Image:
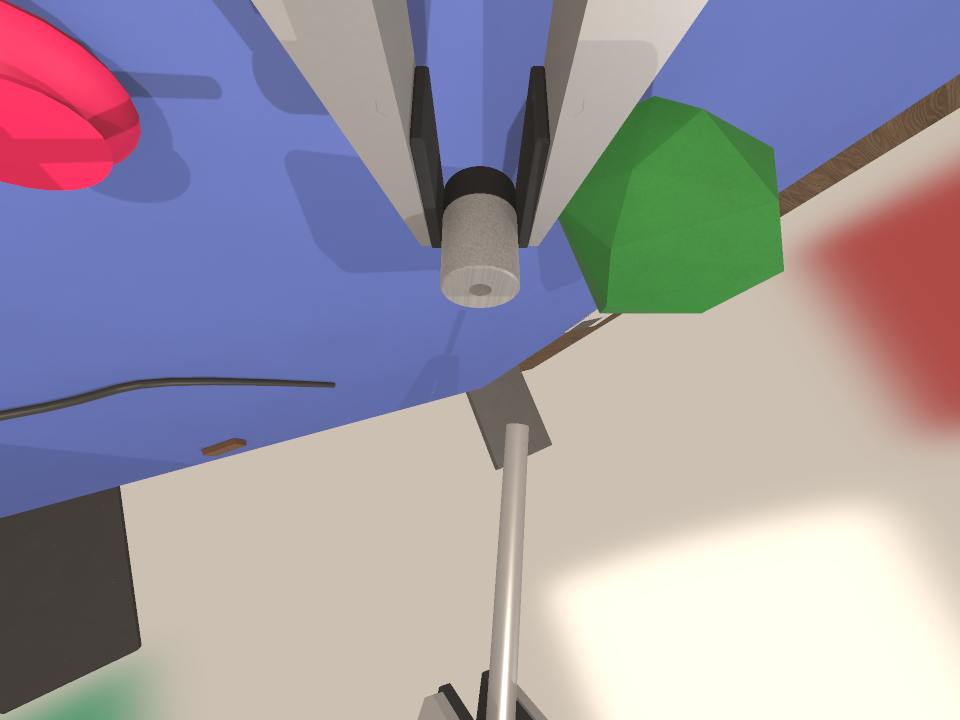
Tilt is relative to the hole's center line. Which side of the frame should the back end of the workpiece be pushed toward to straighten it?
Right

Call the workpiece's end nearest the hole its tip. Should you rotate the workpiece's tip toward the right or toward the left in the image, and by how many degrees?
Toward the left, 6°

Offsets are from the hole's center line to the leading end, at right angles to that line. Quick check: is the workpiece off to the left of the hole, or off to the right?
It's off to the right.

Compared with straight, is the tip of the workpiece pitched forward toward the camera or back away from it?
The tip is pitched back away from the camera.

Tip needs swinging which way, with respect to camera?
Toward the camera.

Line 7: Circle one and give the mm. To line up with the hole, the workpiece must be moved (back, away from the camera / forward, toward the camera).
Forward, toward the camera, 6.4 mm

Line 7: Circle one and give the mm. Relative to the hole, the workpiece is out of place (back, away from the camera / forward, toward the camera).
Back, away from the camera, 6.4 mm

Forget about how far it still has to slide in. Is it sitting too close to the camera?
No
